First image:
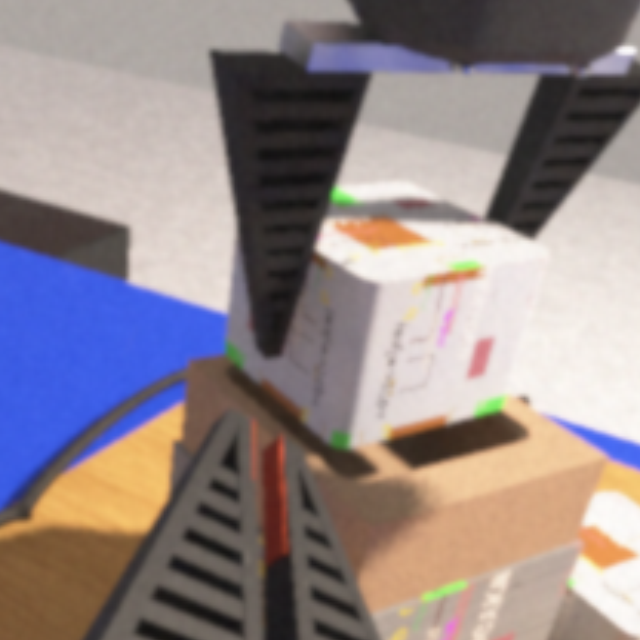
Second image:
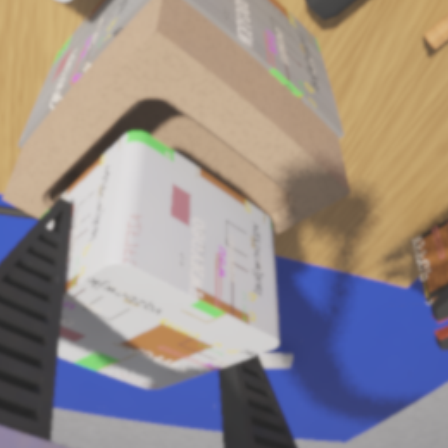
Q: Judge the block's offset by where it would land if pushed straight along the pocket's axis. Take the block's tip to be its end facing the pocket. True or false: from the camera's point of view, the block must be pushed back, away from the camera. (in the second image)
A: False

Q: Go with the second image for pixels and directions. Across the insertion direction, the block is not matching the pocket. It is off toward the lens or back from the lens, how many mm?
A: Back from the lens, 5.9 mm.

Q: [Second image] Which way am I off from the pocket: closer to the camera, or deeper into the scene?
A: Deeper into the scene.

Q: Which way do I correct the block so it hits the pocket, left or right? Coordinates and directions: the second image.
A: right

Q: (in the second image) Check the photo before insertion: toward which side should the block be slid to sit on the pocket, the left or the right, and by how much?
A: The right, 3.8 mm
